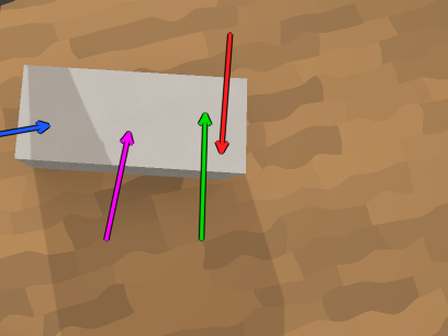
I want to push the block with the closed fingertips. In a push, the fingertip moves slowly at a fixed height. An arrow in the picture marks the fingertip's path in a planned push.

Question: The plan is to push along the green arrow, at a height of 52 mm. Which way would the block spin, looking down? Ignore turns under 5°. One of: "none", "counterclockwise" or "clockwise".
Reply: counterclockwise
